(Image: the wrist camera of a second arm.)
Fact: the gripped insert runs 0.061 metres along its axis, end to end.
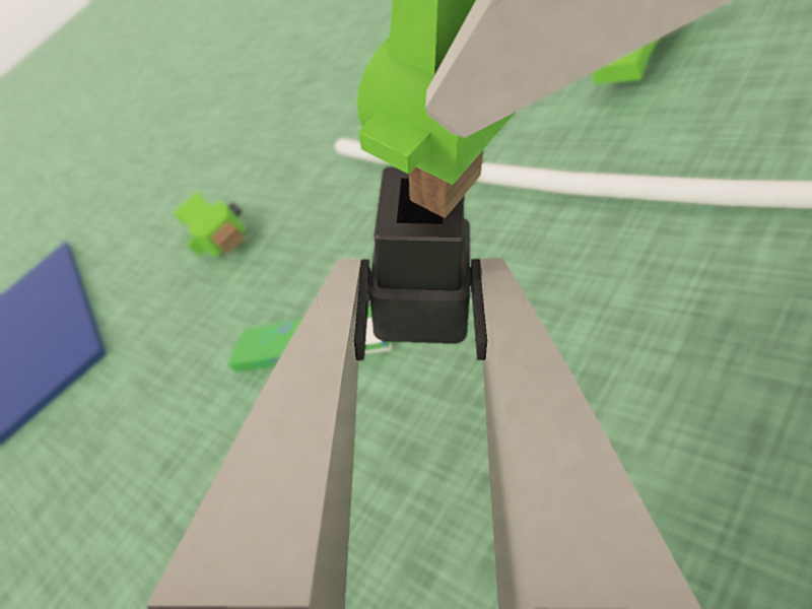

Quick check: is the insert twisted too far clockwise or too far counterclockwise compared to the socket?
clockwise
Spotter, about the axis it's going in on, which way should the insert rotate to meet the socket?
Counterclockwise
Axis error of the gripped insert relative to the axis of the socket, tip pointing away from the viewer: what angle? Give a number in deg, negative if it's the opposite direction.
9
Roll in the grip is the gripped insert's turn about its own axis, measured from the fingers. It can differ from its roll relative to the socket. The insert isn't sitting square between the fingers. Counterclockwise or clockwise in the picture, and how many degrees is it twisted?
Clockwise, 32°
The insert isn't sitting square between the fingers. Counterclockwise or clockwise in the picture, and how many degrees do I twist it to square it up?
Counterclockwise, 32°
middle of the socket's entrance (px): (421, 200)
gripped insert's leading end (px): (446, 189)
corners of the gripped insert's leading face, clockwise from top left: (446, 161), (479, 177), (445, 218), (411, 200)
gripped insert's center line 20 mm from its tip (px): (449, 84)
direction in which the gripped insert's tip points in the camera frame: [0.03, 0.53, 0.84]
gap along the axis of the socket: 2.1 mm
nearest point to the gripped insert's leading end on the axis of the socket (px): (421, 189)
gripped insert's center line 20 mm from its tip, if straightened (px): (449, 70)
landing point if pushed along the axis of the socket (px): (445, 199)
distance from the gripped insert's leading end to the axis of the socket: 3.9 mm
